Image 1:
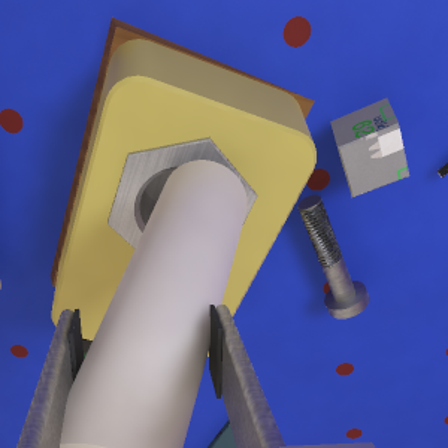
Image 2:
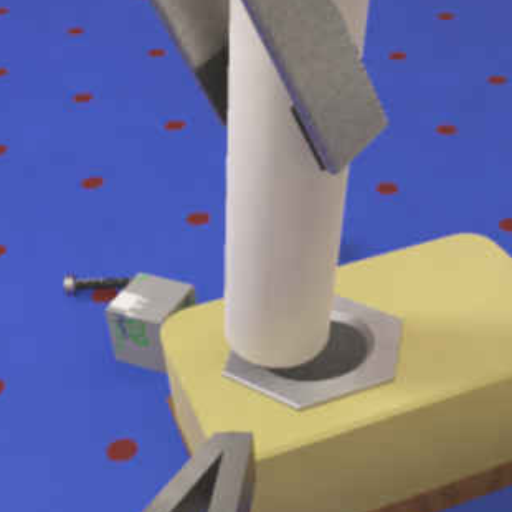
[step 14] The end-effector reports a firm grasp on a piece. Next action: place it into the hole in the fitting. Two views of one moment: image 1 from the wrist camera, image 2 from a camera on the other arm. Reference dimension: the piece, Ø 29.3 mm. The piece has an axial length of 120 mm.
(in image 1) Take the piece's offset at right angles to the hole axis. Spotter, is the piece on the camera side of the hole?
Yes
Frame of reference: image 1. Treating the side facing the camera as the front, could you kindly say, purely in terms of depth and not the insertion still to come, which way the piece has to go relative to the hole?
Toward the back
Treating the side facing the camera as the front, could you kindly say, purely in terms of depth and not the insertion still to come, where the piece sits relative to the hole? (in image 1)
In front of it
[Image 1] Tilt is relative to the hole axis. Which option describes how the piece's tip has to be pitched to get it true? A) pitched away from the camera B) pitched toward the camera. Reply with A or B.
B
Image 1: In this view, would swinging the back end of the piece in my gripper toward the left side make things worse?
Yes
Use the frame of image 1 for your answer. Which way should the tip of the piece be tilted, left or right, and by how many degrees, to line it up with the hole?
Left, 14 degrees
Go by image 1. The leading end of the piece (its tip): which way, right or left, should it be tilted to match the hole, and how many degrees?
Left, 14°
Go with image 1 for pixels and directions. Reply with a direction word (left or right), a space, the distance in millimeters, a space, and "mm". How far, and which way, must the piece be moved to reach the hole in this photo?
left 8 mm
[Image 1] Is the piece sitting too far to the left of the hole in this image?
No
